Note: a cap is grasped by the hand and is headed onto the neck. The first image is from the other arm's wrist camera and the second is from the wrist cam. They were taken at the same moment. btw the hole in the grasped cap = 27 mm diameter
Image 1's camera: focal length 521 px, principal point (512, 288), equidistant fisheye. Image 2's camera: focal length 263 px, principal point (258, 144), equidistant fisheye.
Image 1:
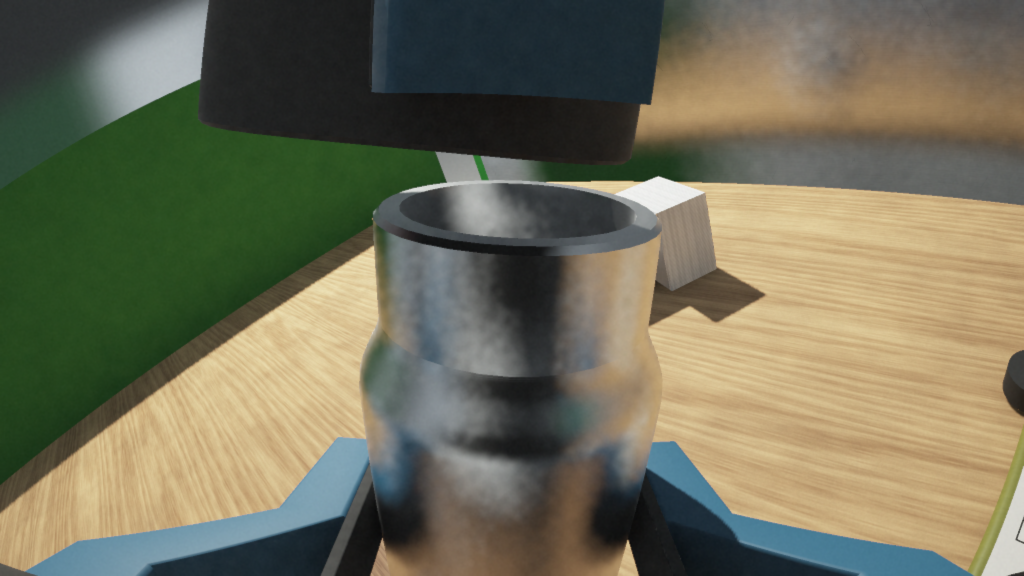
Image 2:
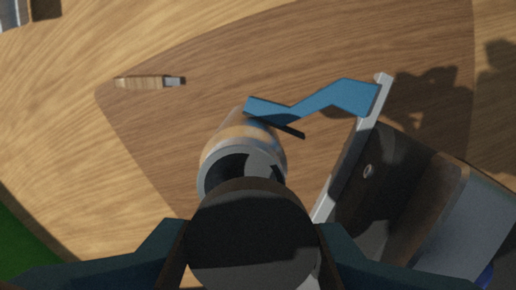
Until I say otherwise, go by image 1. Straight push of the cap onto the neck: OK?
Not yet. Swing the cap's back end 6 degrees left, pivoting on its leading end. Move the cap 8.5 mm right and 5.9 mm away from the camera. Then push it straight on.
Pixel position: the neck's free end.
(518, 204)
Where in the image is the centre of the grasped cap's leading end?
(415, 127)
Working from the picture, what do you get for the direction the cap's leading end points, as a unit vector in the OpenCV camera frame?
[-0.14, 0.93, 0.34]
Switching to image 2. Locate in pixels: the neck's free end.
(240, 188)
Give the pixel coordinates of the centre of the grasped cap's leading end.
(251, 231)
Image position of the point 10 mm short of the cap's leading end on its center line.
(251, 250)
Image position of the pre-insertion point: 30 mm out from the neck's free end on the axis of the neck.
(231, 254)
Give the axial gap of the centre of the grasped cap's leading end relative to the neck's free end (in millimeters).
7.2
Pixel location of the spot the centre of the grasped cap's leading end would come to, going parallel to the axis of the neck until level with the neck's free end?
(251, 218)
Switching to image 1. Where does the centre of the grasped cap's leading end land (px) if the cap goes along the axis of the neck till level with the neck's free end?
(416, 220)
